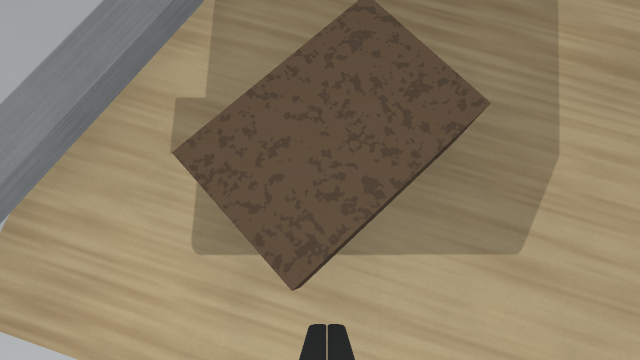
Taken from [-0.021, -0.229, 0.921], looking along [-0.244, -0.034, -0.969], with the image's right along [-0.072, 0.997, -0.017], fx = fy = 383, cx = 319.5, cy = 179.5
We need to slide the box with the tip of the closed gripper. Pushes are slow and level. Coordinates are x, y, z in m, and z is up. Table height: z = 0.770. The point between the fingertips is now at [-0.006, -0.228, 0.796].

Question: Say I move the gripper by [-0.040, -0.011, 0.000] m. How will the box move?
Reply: It slides, and turns clockwise by about 20° (seen from above).

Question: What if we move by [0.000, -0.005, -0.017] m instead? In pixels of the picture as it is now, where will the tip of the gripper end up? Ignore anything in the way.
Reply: [313, 322]

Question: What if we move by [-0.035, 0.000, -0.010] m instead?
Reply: [333, 221]
